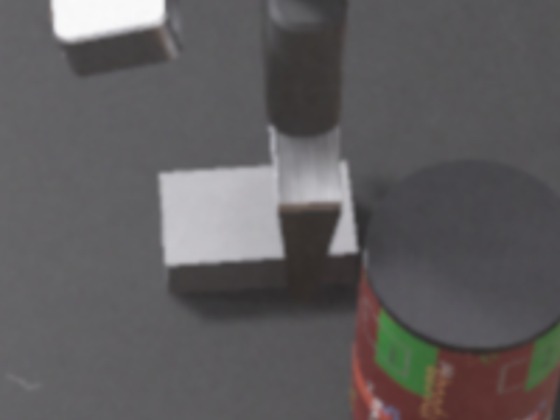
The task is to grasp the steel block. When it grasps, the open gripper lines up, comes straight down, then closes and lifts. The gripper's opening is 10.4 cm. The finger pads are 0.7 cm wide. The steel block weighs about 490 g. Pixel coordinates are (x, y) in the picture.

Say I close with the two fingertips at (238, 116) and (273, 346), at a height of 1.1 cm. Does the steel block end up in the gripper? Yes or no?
Yes
